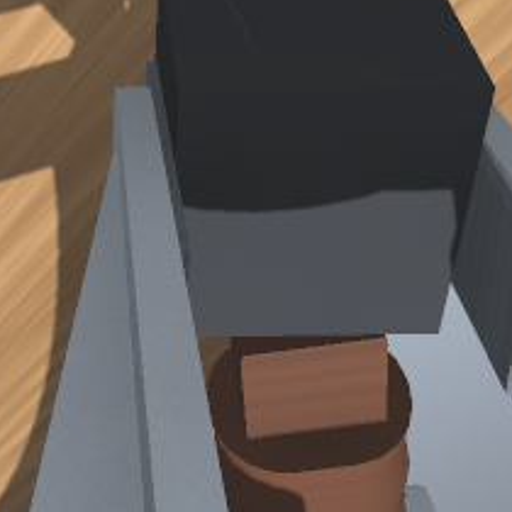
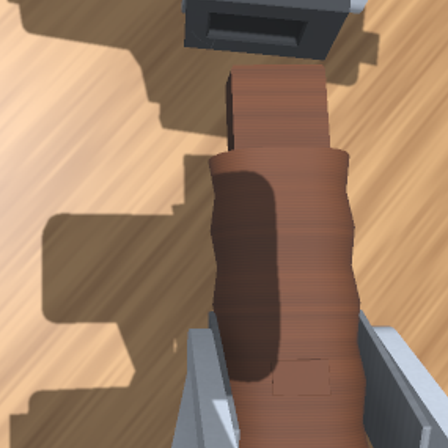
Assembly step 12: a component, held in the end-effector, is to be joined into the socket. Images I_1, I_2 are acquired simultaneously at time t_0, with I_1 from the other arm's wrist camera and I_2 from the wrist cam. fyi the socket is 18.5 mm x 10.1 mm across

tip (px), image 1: (304, 313)
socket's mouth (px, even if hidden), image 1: (275, 260)
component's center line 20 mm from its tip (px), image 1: (307, 404)
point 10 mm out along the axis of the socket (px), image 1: (268, 315)
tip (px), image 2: (273, 73)
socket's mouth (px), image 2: (254, 29)
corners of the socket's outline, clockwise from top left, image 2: (211, 13), (305, 22), (296, 45), (208, 36)
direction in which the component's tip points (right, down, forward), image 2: [-0.01, -0.98, 0.20]
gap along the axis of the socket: 9.2 mm
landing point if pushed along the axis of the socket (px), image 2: (276, 31)
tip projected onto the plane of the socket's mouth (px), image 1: (311, 262)

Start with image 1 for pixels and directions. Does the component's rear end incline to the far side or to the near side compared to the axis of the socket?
far side

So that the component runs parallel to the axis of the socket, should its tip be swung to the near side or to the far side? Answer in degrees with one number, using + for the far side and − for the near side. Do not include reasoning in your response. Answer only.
+5

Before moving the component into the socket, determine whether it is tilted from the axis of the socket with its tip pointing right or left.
left

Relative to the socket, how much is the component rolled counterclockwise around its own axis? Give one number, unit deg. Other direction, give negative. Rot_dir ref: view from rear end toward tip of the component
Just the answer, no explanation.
-2

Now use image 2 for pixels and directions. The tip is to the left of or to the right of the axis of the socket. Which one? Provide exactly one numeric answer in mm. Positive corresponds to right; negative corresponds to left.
+4.4

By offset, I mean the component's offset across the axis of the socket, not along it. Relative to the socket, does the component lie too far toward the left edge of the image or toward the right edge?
It lies too far toward the right edge.
